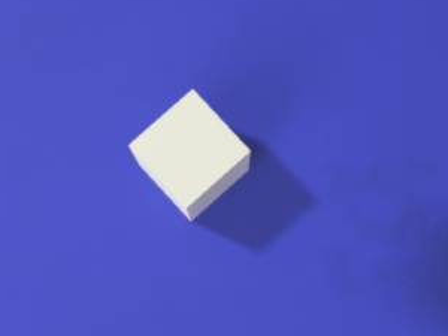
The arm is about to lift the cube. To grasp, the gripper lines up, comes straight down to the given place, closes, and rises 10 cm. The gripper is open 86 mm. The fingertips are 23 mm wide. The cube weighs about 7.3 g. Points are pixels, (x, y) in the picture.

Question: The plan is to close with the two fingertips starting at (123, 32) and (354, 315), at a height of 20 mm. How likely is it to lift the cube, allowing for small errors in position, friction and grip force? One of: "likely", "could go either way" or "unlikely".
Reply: could go either way
